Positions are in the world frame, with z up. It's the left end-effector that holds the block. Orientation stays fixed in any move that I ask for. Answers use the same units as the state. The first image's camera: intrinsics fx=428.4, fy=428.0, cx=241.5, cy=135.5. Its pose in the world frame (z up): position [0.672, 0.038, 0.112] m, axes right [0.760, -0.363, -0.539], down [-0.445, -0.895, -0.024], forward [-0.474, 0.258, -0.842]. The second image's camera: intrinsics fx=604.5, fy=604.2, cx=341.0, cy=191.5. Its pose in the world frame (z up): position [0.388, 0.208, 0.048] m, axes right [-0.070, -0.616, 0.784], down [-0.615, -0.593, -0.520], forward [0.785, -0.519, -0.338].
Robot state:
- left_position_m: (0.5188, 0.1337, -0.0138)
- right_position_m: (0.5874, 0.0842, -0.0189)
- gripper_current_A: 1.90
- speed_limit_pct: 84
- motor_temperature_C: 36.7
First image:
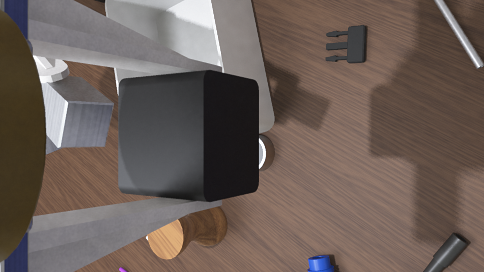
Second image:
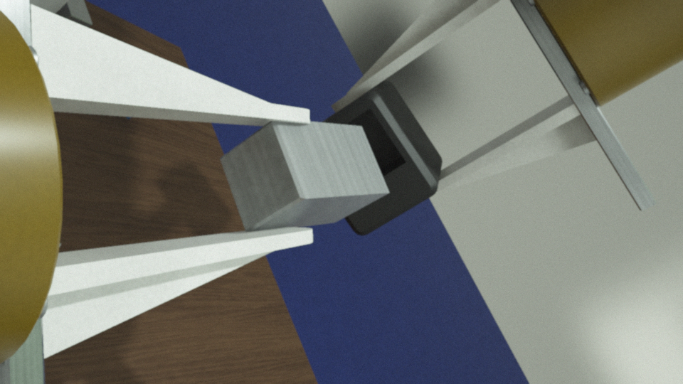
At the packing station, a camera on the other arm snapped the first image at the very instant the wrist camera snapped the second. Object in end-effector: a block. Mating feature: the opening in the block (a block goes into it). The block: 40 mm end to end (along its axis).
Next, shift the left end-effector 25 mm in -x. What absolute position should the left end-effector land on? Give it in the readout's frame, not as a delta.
(0.4938, 0.1337, -0.0138)
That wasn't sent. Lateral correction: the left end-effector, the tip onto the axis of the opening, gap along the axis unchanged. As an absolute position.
(0.5191, 0.1344, -0.0155)
